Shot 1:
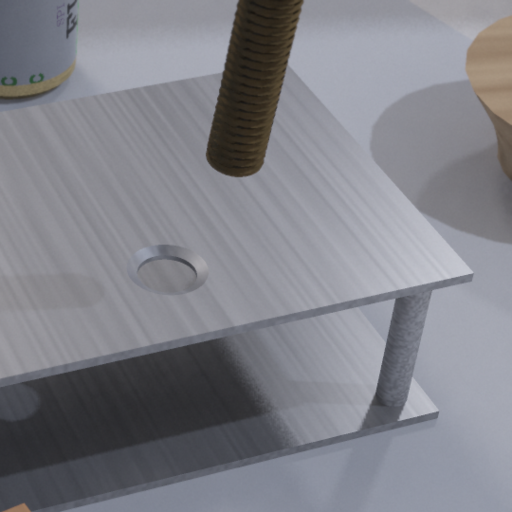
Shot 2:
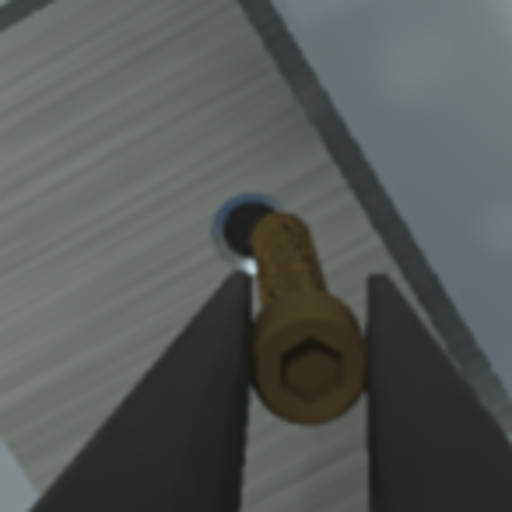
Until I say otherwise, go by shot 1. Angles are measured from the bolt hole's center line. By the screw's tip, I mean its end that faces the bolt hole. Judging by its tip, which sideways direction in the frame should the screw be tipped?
Right
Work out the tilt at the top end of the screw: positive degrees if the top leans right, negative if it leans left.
+5°
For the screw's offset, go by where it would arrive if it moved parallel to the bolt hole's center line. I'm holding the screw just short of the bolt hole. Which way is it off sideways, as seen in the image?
Right.
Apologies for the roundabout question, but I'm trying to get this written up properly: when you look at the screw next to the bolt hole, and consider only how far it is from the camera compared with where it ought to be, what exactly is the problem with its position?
It's too close to the camera
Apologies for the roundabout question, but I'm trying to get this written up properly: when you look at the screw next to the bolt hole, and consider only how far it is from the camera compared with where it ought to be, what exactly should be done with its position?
Move it farther from the camera
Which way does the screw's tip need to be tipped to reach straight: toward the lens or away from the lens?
Toward the lens, by 5°.
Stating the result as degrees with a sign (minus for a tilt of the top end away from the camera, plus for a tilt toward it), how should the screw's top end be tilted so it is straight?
-5°
